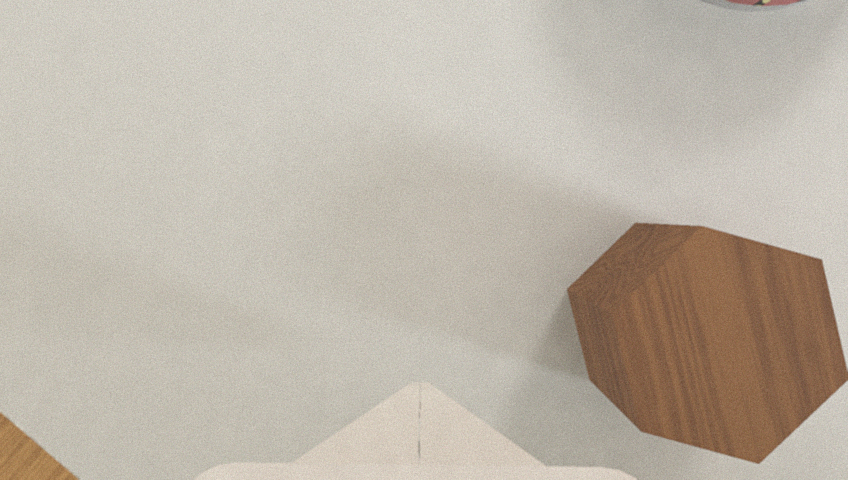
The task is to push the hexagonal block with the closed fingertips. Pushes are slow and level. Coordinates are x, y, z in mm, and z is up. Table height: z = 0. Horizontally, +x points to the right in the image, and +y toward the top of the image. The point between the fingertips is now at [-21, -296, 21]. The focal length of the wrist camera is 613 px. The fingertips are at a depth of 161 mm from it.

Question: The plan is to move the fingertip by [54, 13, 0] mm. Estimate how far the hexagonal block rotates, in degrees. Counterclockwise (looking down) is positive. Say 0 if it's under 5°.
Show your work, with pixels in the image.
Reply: The push goes from [419, 393] to [627, 346].
In the image, it goes mostly right.
The center of mass is at [689, 328].
The push's line passes through the center of mass.
Pushing right, through the center of mass, slides it with almost no turn.
Answer: 0
